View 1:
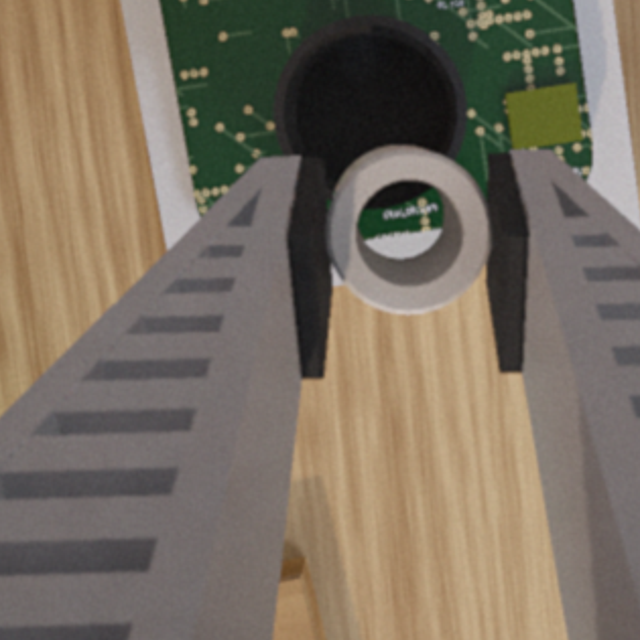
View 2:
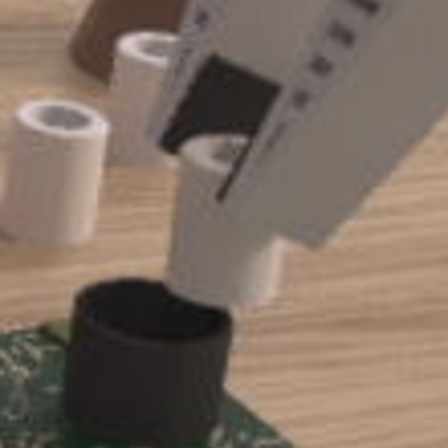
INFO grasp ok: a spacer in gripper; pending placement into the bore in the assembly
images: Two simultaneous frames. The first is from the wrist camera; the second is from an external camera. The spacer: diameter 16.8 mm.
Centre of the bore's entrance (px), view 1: [370, 113]
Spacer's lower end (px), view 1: [400, 214]
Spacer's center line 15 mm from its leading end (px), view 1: [406, 226]
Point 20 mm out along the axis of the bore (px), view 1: [365, 111]
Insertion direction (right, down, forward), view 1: [-0.02, -0.11, 0.99]
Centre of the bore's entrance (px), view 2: [154, 311]
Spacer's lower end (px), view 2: [220, 285]
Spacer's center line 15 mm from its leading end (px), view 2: [232, 192]
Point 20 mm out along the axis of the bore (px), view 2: [173, 187]
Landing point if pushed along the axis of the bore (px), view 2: [218, 296]
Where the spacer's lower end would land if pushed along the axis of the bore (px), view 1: [399, 212]
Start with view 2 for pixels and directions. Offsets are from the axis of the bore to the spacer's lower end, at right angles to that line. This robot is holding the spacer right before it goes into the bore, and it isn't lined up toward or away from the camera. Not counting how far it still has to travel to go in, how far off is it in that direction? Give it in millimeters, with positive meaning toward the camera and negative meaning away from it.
-9 mm
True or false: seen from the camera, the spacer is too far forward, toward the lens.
False
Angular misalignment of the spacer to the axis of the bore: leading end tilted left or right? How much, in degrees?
1 deg right
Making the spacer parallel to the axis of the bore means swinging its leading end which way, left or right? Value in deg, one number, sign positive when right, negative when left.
-1
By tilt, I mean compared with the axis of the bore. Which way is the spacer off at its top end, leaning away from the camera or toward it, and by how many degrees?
Away from the camera, 2°
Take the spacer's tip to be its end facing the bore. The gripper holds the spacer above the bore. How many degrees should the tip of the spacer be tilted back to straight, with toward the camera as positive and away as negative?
-2°
